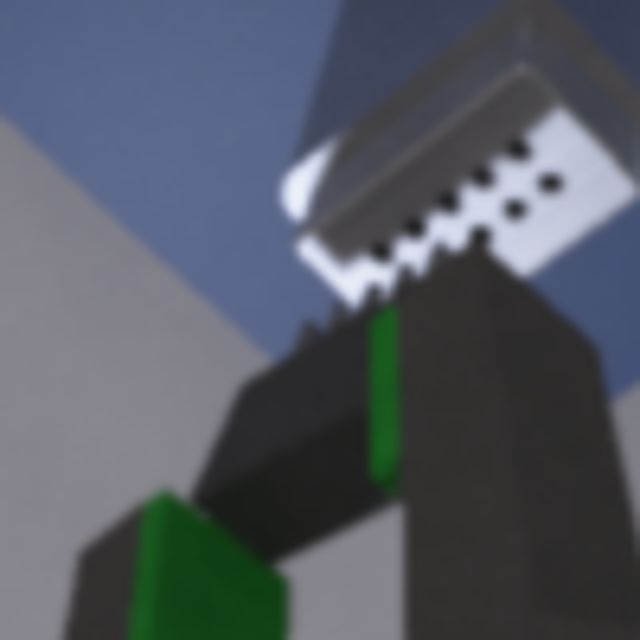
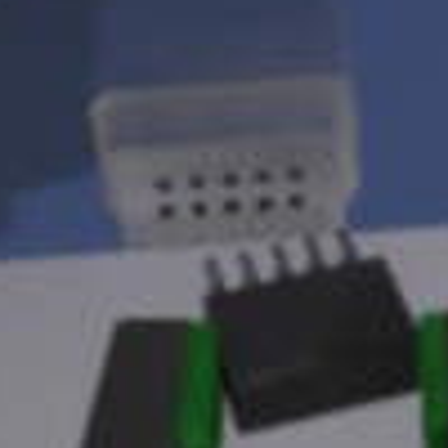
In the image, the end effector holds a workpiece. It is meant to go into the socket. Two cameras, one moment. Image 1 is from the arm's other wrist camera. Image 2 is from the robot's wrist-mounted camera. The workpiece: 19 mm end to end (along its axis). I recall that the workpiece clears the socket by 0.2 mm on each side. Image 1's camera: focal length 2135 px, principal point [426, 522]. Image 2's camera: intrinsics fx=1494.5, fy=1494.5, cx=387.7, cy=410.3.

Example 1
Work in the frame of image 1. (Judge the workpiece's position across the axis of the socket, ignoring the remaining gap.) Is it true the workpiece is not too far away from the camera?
No
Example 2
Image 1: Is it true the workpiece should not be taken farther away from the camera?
Yes
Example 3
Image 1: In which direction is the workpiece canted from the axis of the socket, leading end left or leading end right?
Right
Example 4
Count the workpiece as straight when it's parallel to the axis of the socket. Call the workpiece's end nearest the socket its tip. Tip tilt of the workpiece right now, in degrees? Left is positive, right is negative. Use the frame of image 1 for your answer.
-7°
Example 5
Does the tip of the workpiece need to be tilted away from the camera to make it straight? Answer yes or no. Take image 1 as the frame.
yes
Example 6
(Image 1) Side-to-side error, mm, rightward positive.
-4 mm
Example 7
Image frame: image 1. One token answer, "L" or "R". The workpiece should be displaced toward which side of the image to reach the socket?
R
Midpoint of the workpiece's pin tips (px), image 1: [391, 304]
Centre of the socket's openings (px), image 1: [465, 220]
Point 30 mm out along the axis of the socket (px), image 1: [421, 464]
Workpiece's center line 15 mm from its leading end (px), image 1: [332, 448]
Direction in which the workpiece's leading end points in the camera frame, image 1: [0.26, -0.72, 0.65]
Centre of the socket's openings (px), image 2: [230, 194]
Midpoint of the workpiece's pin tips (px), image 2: [277, 261]
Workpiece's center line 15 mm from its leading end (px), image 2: [317, 357]
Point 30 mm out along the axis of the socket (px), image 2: [240, 396]
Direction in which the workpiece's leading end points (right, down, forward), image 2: [-0.31, -0.69, 0.65]
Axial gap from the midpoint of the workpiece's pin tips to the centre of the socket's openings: 9 mm
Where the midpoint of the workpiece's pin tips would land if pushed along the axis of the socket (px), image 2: [273, 204]
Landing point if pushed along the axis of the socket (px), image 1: [406, 236]
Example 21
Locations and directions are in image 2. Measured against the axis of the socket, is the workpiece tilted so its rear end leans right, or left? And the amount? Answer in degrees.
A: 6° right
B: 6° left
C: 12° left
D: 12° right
D
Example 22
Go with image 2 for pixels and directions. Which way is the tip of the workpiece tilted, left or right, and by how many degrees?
Left, 12 degrees
